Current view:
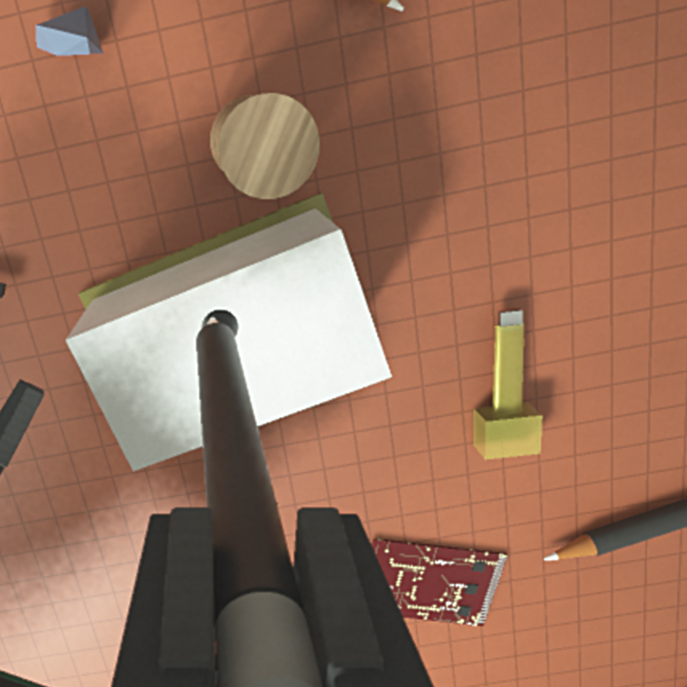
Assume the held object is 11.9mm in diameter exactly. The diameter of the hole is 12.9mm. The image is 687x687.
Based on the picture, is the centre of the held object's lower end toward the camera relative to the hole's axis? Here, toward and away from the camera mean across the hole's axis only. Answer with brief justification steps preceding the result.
Leading end at [212, 319], hole at [220, 327]
Gap along the axis ≈ 8.8 mm
Pushed straight in, it lands at [212, 311]
Its miss has a component of 15.7 px toward the camera
Scale that way ≈ 2.77 px/mm
Offset = 15.7 / 2.77 = 5.7 mm
Answer: yes
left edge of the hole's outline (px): [202, 327]
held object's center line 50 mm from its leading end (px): [221, 376]
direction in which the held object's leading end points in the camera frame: [-0.04, -0.33, 0.94]
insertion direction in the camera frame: [0.01, -0.33, 0.94]
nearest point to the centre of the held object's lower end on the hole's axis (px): [220, 335]
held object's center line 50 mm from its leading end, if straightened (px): [212, 376]
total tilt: 3°
